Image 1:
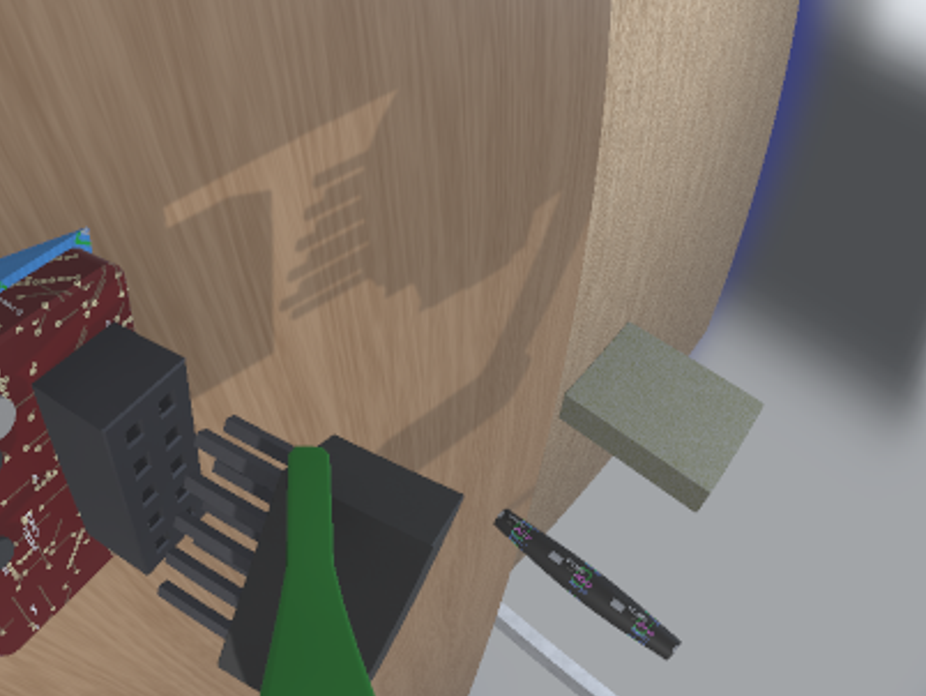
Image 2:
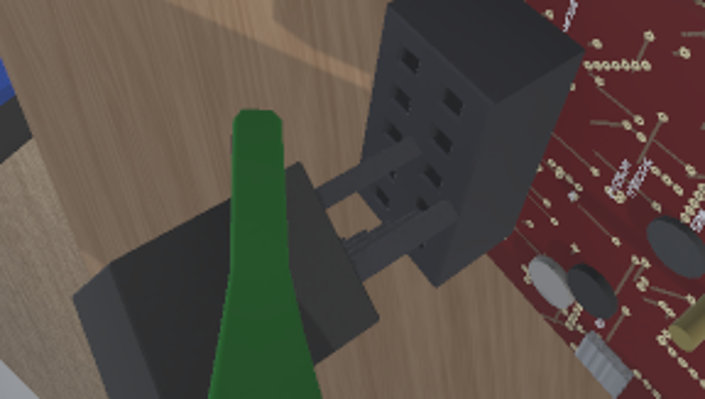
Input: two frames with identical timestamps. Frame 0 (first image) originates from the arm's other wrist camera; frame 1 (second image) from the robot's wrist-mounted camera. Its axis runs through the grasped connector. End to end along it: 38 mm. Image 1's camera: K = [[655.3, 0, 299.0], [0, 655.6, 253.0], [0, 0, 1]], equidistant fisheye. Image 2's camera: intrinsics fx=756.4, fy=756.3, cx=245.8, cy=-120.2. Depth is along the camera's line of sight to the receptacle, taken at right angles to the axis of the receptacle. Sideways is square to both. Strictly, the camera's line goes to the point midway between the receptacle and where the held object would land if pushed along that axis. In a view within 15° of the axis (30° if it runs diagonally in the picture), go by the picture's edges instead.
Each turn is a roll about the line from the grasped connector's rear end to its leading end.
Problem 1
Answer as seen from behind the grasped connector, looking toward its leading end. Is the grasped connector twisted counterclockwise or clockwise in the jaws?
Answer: Clockwise
